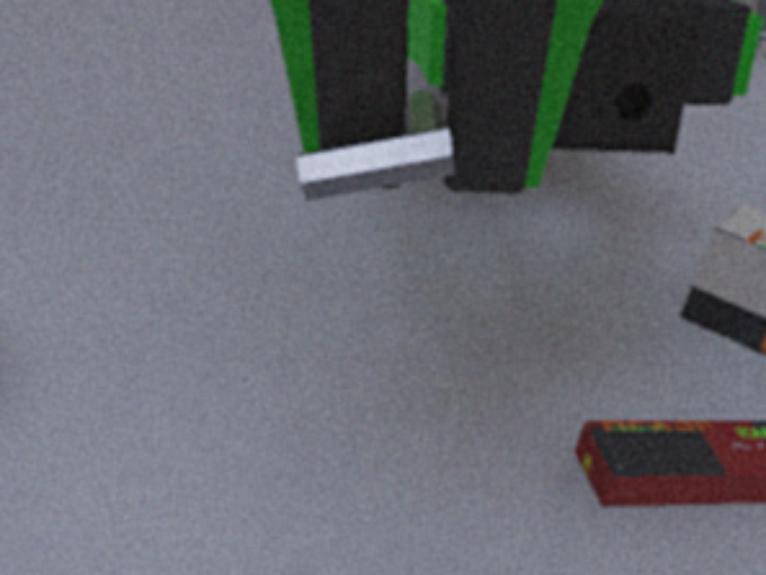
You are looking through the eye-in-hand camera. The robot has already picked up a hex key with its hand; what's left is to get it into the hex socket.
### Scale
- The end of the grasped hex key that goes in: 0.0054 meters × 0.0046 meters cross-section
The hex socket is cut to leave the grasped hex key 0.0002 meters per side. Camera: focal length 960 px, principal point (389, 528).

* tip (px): (422, 107)
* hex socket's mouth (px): (633, 101)
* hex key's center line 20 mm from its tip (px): (424, 127)
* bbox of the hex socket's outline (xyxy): [614, 82, 651, 119]
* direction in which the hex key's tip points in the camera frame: [0.02, -0.51, 0.86]
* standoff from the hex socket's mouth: 3 mm
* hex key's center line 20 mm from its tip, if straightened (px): (423, 136)
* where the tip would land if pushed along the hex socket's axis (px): (422, 103)
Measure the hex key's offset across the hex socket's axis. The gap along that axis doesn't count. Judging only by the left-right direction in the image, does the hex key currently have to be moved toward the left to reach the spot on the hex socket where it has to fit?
No
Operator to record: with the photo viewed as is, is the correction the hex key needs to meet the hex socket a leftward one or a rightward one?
Rightward
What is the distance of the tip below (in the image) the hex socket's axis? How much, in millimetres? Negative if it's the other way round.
0
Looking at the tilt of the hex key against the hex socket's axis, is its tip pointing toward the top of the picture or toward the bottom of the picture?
down
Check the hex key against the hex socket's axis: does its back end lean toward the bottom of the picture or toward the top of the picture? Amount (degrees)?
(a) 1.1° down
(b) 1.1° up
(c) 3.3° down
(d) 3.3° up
d
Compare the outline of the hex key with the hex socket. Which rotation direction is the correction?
Clockwise
